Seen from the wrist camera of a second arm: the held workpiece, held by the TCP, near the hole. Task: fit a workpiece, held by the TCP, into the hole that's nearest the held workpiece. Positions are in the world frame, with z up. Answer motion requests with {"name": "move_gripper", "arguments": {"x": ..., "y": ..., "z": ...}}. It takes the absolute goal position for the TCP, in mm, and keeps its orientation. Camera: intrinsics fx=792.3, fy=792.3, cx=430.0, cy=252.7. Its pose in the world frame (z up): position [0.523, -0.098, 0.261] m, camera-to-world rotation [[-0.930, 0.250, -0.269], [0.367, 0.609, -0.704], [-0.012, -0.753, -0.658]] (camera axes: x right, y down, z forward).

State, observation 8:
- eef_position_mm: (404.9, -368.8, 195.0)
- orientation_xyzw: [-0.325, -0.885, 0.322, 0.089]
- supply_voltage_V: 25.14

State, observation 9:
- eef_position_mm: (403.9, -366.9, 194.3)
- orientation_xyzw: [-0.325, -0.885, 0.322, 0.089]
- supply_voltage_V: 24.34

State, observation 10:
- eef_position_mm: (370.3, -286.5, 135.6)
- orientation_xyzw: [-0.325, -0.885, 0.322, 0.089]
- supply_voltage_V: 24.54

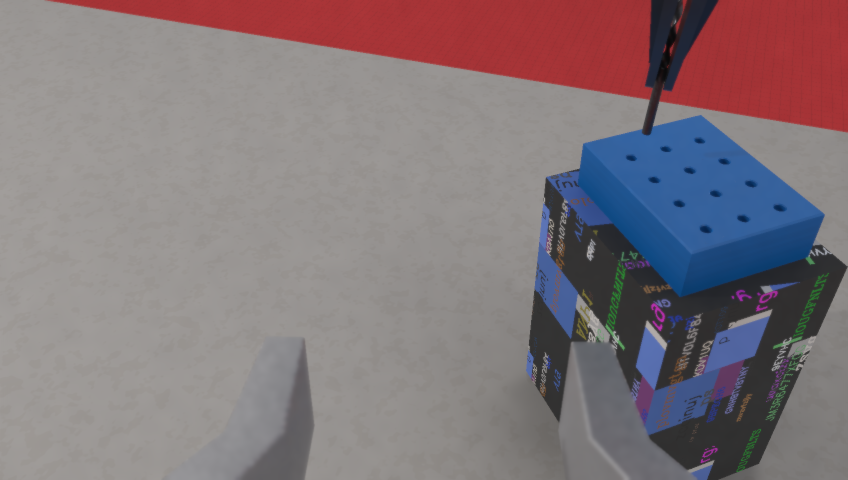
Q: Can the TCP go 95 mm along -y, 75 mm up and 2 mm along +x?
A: {"name": "move_gripper", "arguments": {"x": 372.3, "y": -381.5, "z": 210.6}}

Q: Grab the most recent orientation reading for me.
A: [-0.325, -0.885, 0.322, 0.089]

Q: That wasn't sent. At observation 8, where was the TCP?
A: (404.9, -368.8, 195.0)
